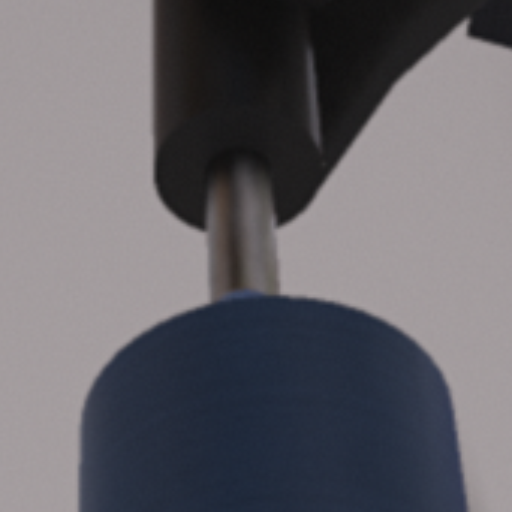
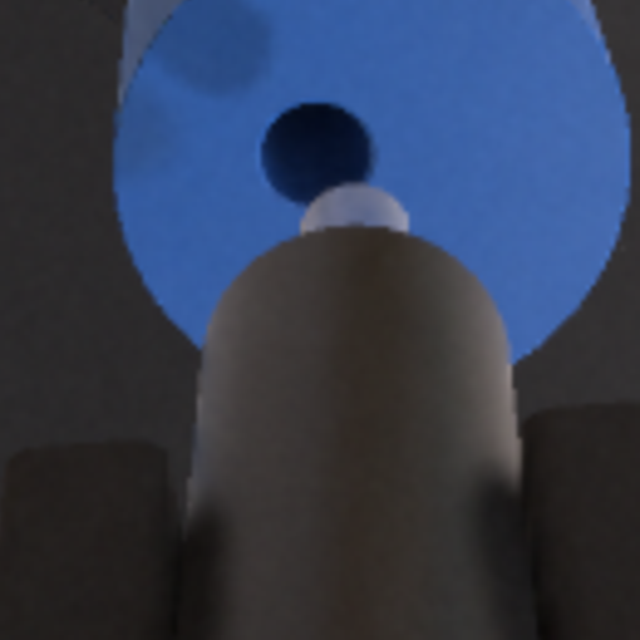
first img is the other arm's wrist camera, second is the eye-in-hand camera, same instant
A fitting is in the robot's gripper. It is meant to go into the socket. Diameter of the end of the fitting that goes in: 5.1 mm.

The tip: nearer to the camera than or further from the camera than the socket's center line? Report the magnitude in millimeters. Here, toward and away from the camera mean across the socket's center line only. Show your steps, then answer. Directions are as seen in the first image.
The first image: tip at [245, 314], socket at [252, 405]
The second image: tip at [355, 233], socket at [315, 156]
Let g be the gap along the axis, d the offset away from the first image's camera, and s the offset to the right in the first image
s ≈ -0.2 mm
In the first image it looks 6.5 mm out along the axis: 0.72 g - 0.69 d = 6.5
In the second image it looks 1.6 mm across the axis (right is positive): 1.0 d - 0.06 s = 1.6
Solving: g = 10.5 mm, d = 1.6 mm
So: Further, 1.6 mm

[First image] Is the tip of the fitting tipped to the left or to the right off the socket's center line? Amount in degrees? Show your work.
Tip at [245, 314]
30 mm back along its center line: [231, 45]
If it were straight, that would be at [231, 56]
The difference has a component of 0.6 px to the right
At about 12.37 px/mm, that's 0.6 / 12.37 = 0.0 mm
Its back end leans asin(0.0 / 30) = 0° that way
So: 0 degrees

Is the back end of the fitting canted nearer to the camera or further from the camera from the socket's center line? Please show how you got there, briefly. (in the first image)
Tip at [245, 314]
30 mm back along its center line: [231, 45]
If it were straight, that would be at [231, 56]
The difference has a component of 11.3 px nearer to the camera
At about 10.49 px/mm, that's 11.3 / 10.49 = 1.1 mm
Its back end leans asin(1.1 / 30) = 2° that way, so its tip points further from the camera
So: Nearer
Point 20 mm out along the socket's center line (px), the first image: [241, 209]
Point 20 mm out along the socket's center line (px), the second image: [327, 319]
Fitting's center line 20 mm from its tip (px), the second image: [355, 421]
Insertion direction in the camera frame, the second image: [0.00, -0.45, 0.89]
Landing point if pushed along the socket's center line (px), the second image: [347, 153]
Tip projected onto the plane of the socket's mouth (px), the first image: [251, 422]
